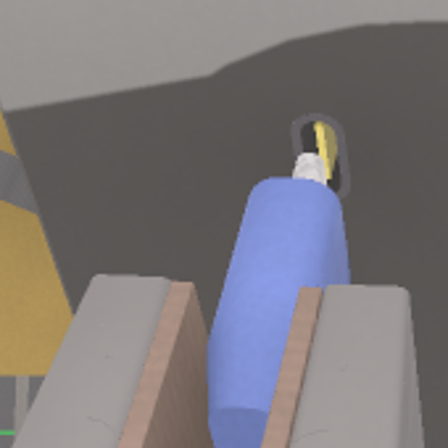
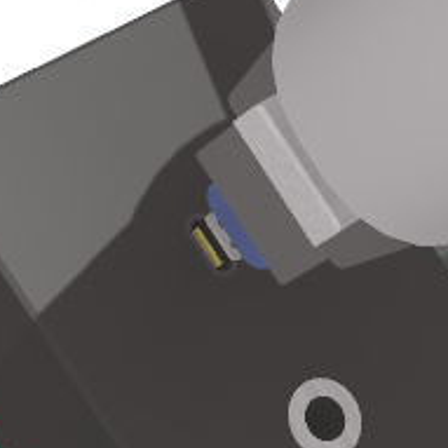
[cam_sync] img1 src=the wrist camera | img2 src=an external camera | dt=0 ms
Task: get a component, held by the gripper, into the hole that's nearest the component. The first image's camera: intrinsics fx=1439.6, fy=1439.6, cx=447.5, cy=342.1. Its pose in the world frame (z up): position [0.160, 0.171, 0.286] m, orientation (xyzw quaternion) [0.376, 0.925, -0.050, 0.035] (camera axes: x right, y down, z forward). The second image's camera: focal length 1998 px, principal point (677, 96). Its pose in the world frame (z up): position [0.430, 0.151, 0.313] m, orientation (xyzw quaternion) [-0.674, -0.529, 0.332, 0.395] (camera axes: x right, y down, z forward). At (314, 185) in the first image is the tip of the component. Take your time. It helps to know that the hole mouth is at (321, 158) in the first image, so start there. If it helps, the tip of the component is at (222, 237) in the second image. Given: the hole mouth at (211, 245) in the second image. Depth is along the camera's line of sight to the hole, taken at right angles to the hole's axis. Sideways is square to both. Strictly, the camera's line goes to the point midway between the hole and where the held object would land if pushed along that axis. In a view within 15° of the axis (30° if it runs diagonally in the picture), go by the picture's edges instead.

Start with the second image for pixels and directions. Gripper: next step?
It's lined up and straight, so slide it straight in.
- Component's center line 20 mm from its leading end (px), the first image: (276, 344)
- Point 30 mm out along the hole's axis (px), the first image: (261, 400)
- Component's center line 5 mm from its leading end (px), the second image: (238, 226)
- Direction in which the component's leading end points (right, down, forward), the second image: [-0.63, 0.36, 0.68]
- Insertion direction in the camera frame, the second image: [-0.63, 0.36, 0.69]
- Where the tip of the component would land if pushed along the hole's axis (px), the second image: (211, 245)
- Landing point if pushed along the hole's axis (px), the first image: (321, 158)
